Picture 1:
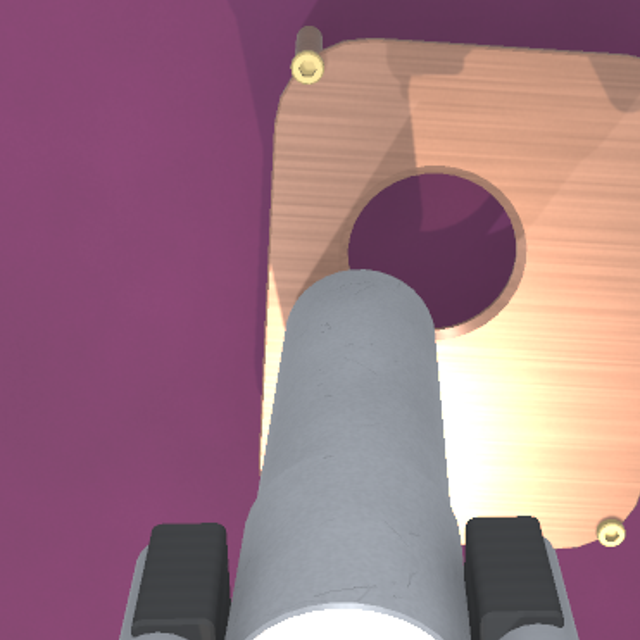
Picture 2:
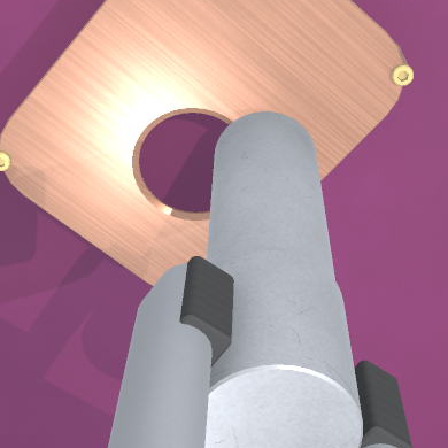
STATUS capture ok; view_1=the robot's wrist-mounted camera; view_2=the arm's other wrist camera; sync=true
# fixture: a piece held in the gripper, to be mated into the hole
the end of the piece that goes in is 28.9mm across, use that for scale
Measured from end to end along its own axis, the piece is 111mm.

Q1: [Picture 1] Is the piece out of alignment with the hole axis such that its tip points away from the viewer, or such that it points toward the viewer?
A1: away
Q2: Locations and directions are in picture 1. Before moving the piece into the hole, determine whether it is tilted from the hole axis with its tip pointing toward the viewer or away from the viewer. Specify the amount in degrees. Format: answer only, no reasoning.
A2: away, 2 deg
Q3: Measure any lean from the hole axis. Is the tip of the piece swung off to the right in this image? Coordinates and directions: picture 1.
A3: Yes.
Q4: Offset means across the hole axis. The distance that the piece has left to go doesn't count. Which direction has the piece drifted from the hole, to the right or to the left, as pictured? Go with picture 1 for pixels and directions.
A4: It has drifted to the left.
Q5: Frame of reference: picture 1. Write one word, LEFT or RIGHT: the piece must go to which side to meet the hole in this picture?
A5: RIGHT
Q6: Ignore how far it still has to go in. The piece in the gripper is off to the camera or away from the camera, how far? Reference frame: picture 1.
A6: Away from the camera, 14.1 mm.
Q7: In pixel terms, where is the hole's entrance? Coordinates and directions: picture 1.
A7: (432, 255)
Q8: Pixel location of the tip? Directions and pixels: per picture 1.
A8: (360, 335)
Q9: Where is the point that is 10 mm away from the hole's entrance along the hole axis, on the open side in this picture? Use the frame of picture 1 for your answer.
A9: (436, 276)
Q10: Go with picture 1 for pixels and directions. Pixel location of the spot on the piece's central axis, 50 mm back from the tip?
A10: (355, 461)
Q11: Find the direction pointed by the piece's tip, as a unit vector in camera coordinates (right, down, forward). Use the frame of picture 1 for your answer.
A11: [0.02, -0.39, 0.92]
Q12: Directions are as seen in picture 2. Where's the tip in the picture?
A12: (265, 155)
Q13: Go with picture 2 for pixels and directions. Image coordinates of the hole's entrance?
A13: (194, 165)
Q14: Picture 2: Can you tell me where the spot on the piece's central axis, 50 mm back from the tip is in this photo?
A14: (268, 249)
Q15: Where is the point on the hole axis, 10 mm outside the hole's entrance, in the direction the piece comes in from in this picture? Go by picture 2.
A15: (191, 180)
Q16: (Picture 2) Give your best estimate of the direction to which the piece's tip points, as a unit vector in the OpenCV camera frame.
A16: [-0.03, -0.46, 0.89]
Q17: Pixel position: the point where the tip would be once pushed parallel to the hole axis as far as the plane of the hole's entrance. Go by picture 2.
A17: (265, 152)
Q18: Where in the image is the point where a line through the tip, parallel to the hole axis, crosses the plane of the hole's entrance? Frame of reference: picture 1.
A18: (359, 331)
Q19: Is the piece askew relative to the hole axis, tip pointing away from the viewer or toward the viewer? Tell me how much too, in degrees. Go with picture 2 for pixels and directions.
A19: toward, 2 deg
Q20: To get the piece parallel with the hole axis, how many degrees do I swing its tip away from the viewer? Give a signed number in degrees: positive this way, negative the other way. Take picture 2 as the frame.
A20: +2
